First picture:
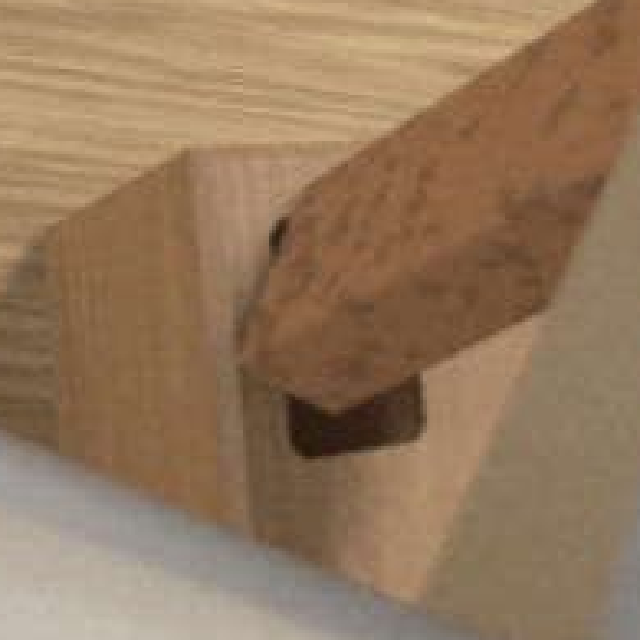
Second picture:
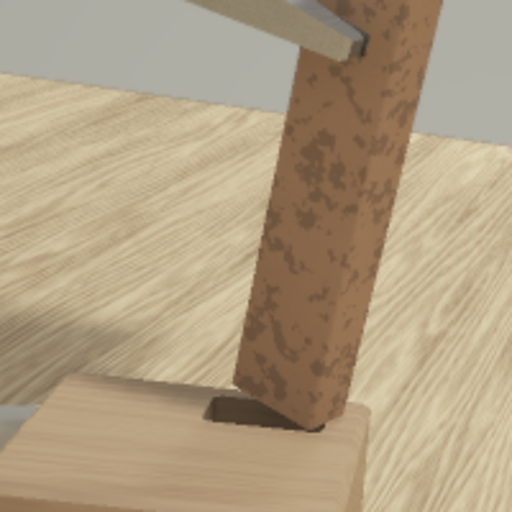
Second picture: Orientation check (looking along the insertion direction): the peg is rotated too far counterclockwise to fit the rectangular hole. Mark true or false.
False

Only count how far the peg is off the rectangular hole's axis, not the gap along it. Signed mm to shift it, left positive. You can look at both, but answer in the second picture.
3.6 mm

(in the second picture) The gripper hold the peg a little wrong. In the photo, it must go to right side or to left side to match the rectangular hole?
Left side

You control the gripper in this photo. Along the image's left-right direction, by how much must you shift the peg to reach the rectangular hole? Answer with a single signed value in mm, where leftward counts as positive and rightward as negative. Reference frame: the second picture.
+3.6 mm

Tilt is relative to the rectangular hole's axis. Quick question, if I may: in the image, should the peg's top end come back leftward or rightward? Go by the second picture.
It should come back 7° leftward.

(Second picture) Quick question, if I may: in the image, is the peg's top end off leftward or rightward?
It is off 7° rightward.

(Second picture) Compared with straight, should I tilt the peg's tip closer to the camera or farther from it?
Closer to the camera.

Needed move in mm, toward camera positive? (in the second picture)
2.9 mm

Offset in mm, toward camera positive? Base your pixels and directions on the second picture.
-2.9 mm

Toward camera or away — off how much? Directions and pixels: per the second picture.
2.9 mm away from the camera.
